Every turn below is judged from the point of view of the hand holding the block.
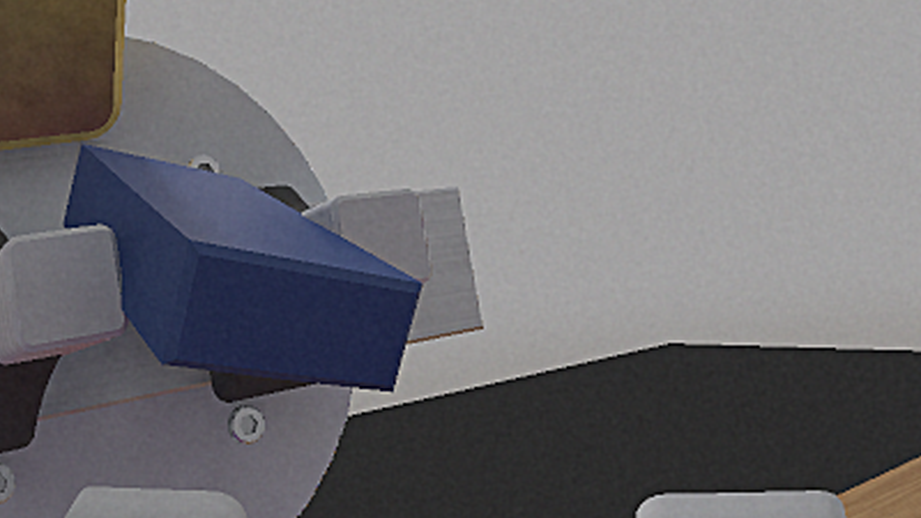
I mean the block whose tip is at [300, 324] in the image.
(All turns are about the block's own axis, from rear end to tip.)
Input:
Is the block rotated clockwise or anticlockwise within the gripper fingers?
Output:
Anticlockwise
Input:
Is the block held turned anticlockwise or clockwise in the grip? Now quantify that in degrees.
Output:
Anticlockwise, 16°
